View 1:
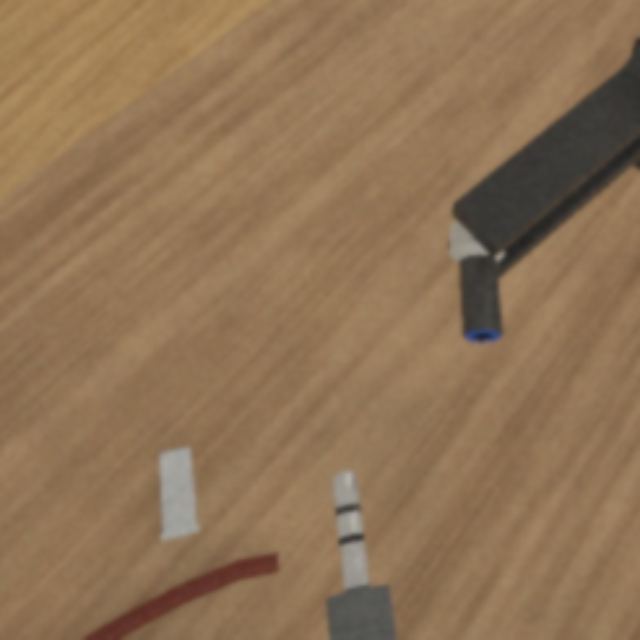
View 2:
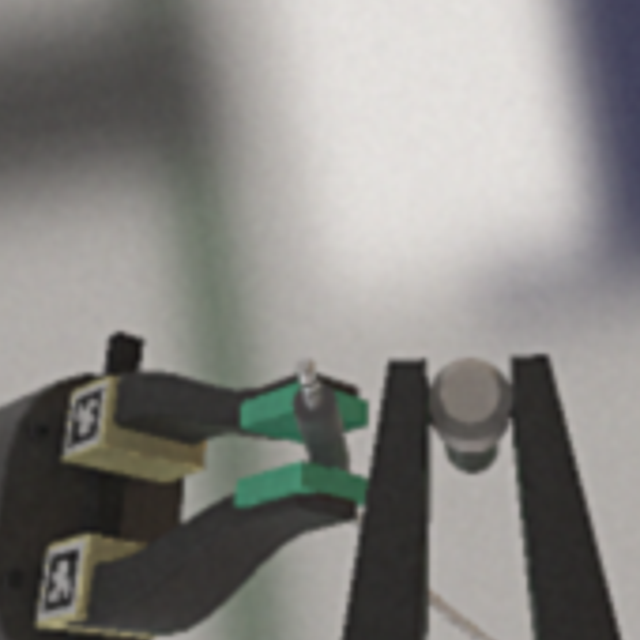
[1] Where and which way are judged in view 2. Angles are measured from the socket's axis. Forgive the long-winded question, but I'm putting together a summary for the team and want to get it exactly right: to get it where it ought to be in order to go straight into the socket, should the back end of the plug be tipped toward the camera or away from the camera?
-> Away
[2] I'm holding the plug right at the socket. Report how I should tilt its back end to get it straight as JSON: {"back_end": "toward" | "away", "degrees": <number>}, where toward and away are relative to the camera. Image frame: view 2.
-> {"back_end": "away", "degrees": 10}
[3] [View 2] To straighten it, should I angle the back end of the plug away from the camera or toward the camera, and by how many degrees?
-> Away from the camera, 10 degrees
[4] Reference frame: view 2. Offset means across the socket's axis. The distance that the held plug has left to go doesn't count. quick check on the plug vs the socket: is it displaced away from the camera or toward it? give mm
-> away from the camera, 30.9 mm
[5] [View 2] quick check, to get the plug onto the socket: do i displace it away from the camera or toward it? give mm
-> toward the camera, 30.9 mm
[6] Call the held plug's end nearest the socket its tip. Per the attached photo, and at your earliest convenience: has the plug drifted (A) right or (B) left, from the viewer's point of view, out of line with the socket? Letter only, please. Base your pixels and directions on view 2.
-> B
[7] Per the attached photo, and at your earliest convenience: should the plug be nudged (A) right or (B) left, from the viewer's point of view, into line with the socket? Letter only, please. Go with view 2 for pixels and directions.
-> A
